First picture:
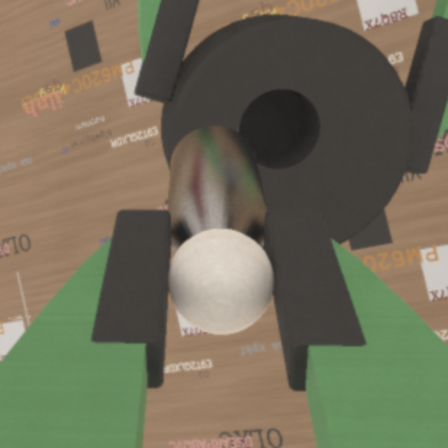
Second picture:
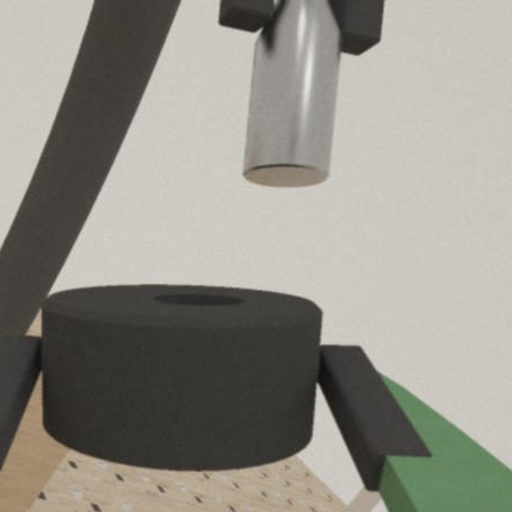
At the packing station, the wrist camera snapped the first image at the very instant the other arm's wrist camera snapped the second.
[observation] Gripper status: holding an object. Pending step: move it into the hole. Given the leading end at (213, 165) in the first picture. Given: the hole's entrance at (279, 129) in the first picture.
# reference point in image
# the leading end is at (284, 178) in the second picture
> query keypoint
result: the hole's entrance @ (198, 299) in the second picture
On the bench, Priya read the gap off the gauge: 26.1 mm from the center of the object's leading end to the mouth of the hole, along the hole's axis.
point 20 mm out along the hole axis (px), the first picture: (299, 145)
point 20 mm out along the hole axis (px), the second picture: (202, 204)
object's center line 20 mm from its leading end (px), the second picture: (293, 85)
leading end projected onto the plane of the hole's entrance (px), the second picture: (276, 296)
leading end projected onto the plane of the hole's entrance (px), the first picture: (198, 142)
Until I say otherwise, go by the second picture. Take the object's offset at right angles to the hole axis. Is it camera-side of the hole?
No.
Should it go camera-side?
Yes.
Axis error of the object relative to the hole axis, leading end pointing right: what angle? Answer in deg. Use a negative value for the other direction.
-2
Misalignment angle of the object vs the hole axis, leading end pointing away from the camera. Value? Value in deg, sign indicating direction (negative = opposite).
-11
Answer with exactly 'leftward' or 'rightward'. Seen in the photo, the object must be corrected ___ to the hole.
leftward
